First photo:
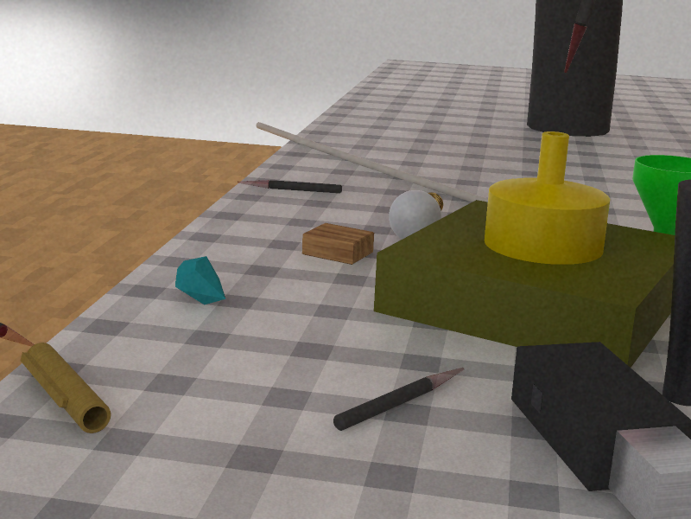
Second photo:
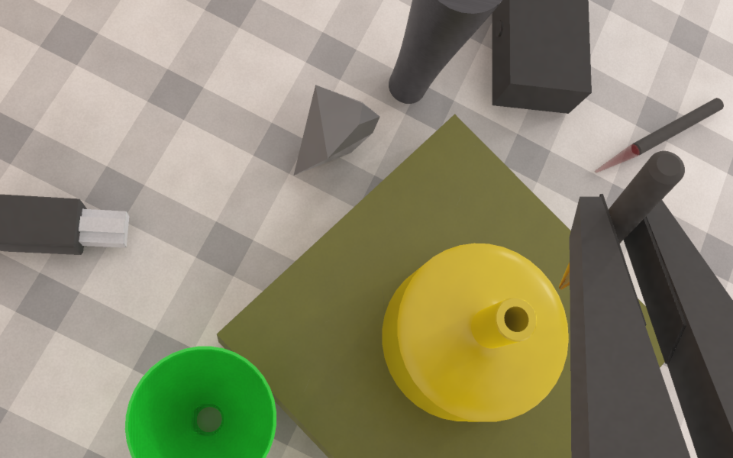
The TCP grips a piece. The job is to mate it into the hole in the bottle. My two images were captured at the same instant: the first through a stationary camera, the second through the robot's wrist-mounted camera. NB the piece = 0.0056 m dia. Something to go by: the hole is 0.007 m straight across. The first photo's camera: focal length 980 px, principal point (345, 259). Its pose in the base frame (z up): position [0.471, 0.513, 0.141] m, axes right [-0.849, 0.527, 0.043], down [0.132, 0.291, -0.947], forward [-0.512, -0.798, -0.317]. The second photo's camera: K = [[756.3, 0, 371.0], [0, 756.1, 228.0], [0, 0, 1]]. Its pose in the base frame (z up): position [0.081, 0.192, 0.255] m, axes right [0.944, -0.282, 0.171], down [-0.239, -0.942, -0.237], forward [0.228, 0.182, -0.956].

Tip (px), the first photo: (565, 72)
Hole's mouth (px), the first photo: (555, 134)
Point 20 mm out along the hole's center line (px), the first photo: (560, 89)
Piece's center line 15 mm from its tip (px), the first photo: (576, 38)
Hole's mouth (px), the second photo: (516, 319)
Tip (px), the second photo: (561, 287)
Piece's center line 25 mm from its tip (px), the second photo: (589, 254)
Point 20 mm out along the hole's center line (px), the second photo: (545, 309)
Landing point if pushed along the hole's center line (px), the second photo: (518, 303)
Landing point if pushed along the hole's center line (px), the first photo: (558, 135)
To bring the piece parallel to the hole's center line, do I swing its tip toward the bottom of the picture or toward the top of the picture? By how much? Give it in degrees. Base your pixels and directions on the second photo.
9° up
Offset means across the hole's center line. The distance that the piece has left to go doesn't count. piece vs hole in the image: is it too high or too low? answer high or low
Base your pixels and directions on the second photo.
high
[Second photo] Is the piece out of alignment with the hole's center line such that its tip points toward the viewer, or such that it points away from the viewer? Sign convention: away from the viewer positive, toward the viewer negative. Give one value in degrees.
7
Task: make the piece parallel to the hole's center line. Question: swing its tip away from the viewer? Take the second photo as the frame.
No
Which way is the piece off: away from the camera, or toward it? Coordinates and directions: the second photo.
away
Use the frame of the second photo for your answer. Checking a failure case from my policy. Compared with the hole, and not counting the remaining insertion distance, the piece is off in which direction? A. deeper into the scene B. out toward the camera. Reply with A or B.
A
